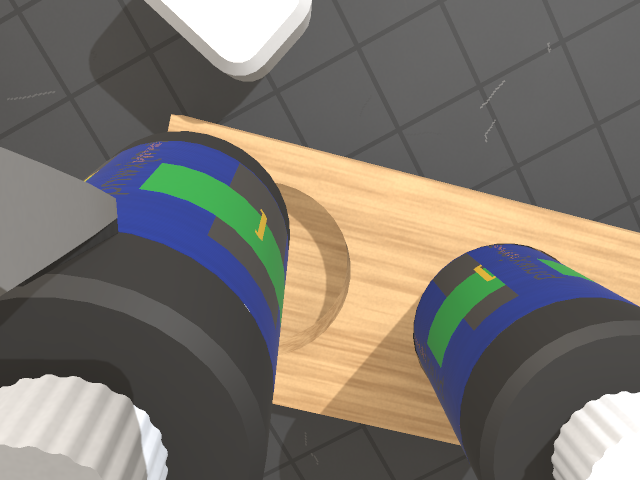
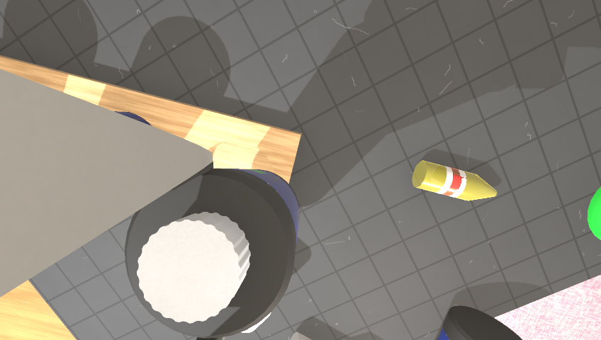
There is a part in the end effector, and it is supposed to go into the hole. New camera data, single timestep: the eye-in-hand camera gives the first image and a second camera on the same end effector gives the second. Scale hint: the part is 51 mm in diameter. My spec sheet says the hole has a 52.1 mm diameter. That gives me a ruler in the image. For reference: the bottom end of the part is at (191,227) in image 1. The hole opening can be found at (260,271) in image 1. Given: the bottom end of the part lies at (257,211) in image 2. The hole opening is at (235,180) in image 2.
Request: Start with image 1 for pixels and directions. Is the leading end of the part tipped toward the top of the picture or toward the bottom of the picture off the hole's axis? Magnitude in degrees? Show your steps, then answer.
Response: Leading end at (191,227)
50 mm back along its center line: (135,331)
If it were straight, that would be at (136,279)
The difference has a component of 54.1 px toward the bottom of the picture
At about 5.47 px/mm, that's 54.1 / 5.47 = 9.9 mm
Its back end leans asin(9.9 / 50) = 11° that way, so its leading end points toward the top of the picture
Answer: up, 11°
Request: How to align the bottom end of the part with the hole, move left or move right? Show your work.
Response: Leading end at (191,227), hole at (260,271)
Gap along the axis ≈ 14.6 mm
Pushed straight in, it lands at (200,218)
Its miss has a component of 57.8 px left
Scale that way ≈ 3.53 px/mm
Offset = 57.8 / 3.53 = 16.4 mm
Answer: right
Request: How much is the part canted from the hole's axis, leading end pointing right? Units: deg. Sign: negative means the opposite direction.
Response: 1
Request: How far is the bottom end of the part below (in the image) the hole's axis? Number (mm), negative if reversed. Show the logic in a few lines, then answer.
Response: Leading end at (191,227), hole at (260,271)
Gap along the axis ≈ 14.6 mm
Pushed straight in, it lands at (200,218)
Its miss has a component of 53.5 px toward the top of the picture
Scale that way ≈ 3.45 px/mm
Offset = 53.5 / 3.45 = 15.5 mm
Answer: -15.5
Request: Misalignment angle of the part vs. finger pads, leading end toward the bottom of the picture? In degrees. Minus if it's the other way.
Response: -11
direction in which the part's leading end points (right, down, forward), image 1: [-0.01, -0.39, 0.92]
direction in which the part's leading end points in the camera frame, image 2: [0.01, 0.00, 1.00]
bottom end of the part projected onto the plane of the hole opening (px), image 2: (261,203)
